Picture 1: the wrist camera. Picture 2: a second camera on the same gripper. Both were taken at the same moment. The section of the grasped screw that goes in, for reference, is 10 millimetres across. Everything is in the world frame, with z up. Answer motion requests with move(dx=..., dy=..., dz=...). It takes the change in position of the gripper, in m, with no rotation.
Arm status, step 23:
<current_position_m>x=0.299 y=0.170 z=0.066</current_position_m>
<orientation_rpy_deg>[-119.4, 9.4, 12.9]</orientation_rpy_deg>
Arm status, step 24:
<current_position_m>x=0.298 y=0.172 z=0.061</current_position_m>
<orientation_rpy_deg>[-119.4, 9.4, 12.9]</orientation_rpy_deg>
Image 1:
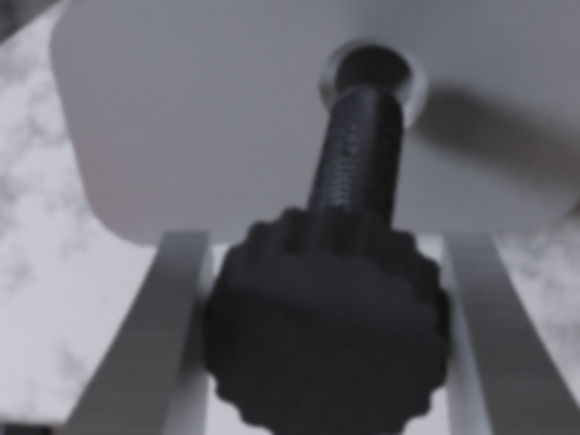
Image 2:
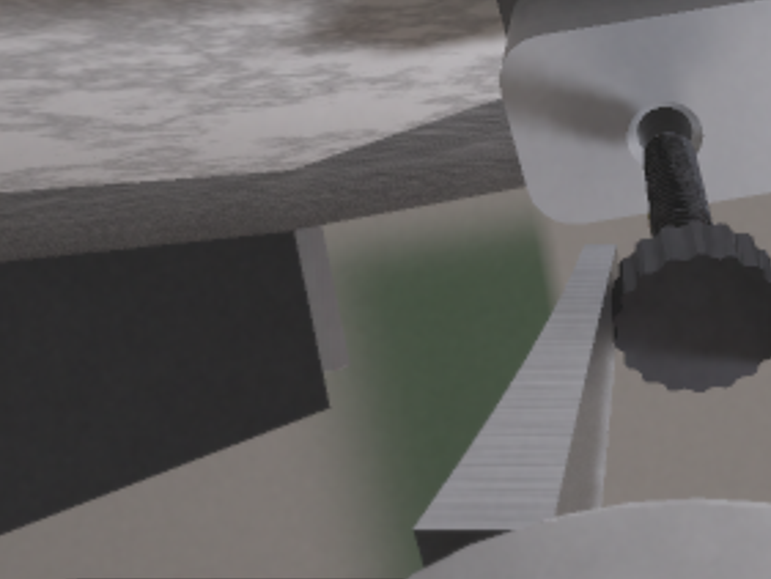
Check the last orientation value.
[-119.4, 9.4, 12.9]

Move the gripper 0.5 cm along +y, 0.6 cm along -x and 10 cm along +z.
move(dx=-0.006, dy=0.005, dz=0.100)
